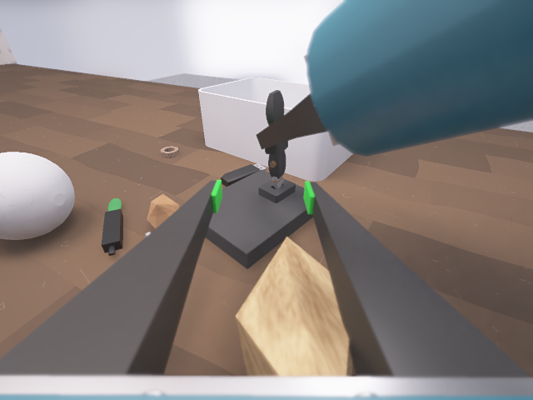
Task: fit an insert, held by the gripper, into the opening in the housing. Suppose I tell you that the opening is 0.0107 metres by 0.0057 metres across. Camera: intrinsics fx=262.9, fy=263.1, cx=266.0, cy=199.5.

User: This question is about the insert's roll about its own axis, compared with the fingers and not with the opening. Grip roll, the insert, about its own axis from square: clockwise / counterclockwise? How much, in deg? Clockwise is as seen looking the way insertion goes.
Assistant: Can't tell exactly from this view: probably between 6° counterclockwise and 45° counterclockwise. A closer look or another angle would help.
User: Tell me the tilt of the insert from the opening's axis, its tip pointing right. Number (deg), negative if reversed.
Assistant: 3
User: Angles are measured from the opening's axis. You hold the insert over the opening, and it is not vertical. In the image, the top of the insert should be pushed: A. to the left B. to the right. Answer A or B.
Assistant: B
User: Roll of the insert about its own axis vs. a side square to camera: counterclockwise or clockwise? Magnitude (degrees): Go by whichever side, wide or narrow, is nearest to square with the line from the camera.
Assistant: Can't tell exactly from this view: probably between 58° clockwise and 19° clockwise. I'd look again from closer, or from another side.
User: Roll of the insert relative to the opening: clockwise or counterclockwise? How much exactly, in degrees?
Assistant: Unclear from this view: probably between 4° counterclockwise and 43° counterclockwise. I'd look again from closer, or from another side.
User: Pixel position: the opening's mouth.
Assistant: (277, 185)
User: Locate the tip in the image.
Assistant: (278, 187)
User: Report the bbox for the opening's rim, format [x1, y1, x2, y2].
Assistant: [270, 181, 284, 189]
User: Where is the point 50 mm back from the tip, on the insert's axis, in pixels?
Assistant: (275, 125)
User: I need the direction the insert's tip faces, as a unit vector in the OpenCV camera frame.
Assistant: [0.06, 0.82, 0.58]
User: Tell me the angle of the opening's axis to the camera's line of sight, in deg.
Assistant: 59°
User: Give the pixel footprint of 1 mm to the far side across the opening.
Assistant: 0.6
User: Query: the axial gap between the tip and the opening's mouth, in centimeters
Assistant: 0.03 cm
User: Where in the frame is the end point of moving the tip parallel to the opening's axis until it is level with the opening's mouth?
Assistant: (278, 187)
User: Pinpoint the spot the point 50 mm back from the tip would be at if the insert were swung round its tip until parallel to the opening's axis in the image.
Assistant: (280, 124)
